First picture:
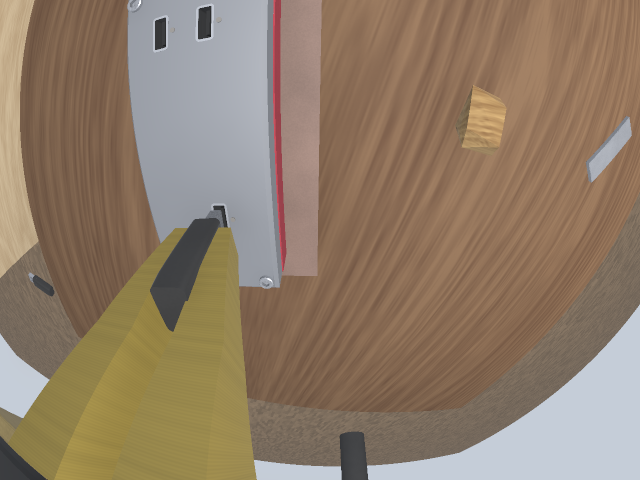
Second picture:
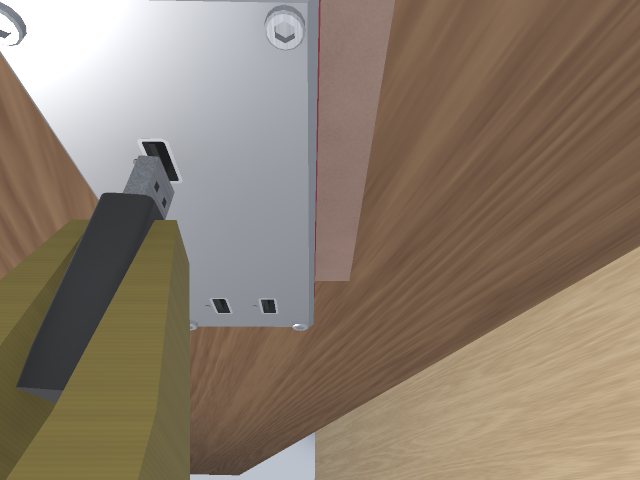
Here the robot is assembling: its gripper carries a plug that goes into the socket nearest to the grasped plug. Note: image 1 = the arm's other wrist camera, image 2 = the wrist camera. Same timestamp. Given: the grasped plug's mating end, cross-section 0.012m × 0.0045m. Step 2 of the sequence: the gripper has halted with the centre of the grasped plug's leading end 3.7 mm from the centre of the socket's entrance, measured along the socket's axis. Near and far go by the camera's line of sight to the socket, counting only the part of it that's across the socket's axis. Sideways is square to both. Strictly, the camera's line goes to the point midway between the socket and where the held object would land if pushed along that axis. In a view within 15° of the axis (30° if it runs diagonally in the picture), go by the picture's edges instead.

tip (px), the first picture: [218, 223]
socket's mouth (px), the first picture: [220, 219]
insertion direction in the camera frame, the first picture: [-0.01, -0.52, 0.85]
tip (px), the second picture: [157, 174]
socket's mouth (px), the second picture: [161, 162]
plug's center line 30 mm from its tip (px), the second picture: [111, 297]
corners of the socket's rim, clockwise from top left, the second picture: [141, 141], [164, 141], [179, 180], [158, 180]
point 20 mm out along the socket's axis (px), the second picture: [139, 234]
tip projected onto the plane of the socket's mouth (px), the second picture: [161, 162]
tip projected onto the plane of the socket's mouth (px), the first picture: [220, 219]
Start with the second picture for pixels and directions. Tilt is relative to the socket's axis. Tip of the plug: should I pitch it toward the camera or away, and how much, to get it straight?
Away, 2.9°
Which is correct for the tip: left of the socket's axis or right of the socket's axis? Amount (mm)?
0 mm
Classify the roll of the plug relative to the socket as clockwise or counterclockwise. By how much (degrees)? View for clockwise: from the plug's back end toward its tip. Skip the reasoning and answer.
clockwise, 0.1°
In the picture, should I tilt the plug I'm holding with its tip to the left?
Yes
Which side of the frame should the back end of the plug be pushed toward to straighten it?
Right
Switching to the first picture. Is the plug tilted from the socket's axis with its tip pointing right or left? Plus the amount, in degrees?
left, 2.5°
